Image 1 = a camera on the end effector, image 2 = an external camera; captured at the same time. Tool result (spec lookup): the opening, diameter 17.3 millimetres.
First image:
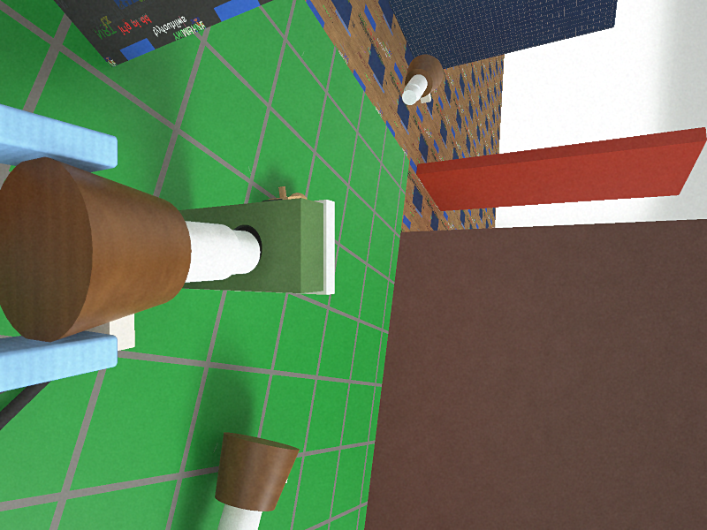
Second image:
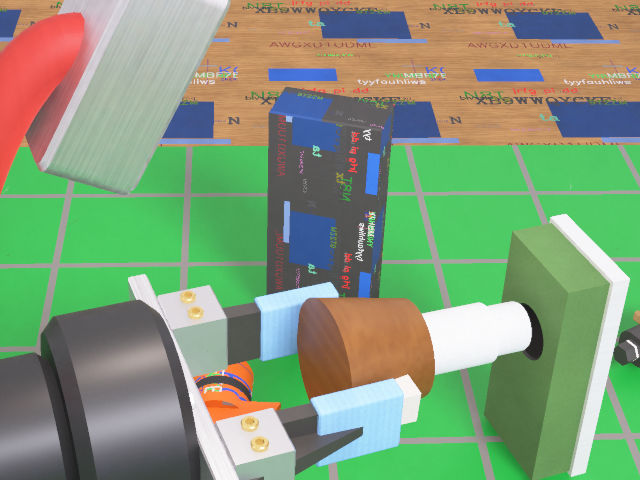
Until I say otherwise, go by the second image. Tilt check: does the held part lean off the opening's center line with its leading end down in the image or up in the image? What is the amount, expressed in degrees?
down, 1.2 deg
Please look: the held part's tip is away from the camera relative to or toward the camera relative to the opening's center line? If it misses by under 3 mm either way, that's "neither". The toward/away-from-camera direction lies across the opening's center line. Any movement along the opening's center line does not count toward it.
toward
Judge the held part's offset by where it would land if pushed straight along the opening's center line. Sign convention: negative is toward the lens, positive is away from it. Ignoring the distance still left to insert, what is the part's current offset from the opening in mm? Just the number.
-5
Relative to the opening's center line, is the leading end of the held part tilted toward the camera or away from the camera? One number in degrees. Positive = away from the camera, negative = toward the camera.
3.0
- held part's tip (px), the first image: [244, 252]
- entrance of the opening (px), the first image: [243, 248]
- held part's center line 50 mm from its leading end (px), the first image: [110, 251]
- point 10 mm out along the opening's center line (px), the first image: [223, 247]
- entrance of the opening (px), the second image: [528, 331]
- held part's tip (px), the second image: [518, 325]
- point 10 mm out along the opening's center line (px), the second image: [500, 338]
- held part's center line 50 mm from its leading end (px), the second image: [374, 355]
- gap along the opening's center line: 5 mm
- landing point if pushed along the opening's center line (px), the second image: [532, 322]
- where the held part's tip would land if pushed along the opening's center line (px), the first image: [253, 252]
